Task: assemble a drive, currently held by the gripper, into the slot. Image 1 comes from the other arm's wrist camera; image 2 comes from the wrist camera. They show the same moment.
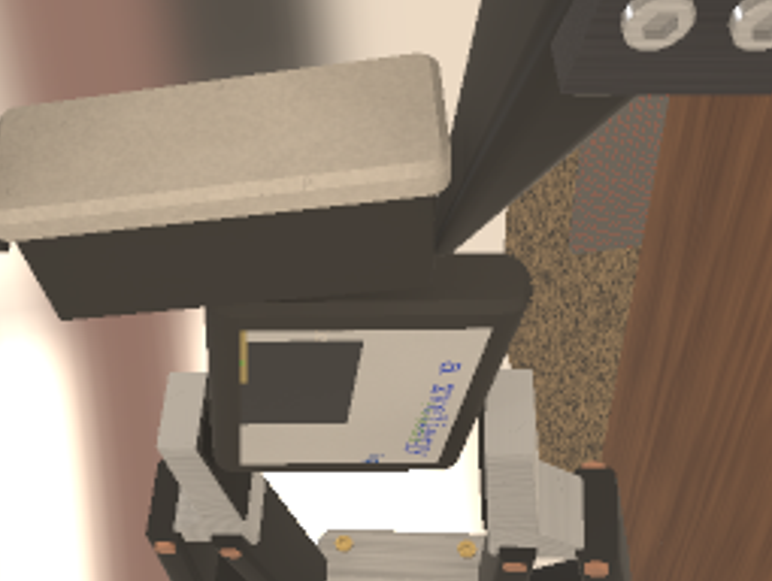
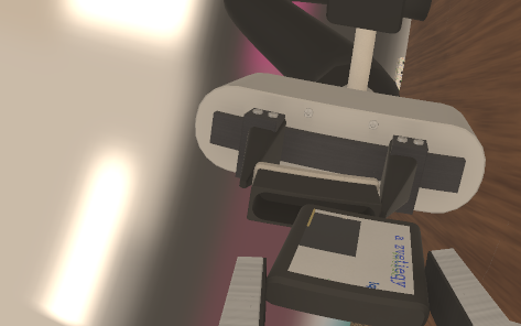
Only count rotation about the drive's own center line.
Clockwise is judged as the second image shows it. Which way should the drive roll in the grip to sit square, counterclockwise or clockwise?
Counterclockwise
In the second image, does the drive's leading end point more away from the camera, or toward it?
Away
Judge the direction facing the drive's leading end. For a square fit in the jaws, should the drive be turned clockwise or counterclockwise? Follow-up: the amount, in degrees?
8° clockwise
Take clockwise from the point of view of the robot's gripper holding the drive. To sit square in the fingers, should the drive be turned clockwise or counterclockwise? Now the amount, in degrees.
8° counterclockwise
